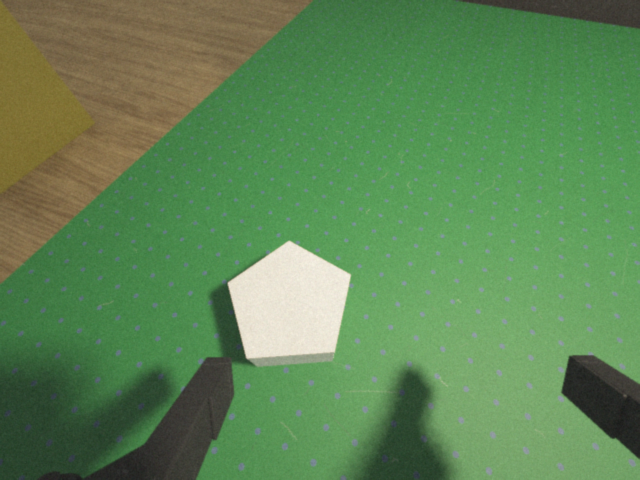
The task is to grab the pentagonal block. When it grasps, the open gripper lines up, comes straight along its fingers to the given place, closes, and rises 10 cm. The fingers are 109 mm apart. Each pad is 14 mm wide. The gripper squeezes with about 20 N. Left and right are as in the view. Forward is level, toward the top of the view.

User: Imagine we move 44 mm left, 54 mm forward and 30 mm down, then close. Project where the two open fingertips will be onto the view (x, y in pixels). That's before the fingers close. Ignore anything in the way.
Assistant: (180, 268) and (390, 266)

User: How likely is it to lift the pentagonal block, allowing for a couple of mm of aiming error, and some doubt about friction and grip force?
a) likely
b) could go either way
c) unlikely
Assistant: c
